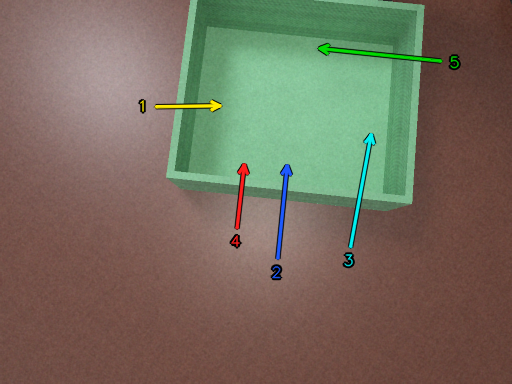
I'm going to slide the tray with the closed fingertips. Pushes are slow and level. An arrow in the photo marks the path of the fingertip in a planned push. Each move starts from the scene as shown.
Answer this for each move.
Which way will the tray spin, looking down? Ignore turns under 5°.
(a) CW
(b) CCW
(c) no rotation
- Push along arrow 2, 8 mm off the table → c
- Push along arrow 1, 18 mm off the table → c
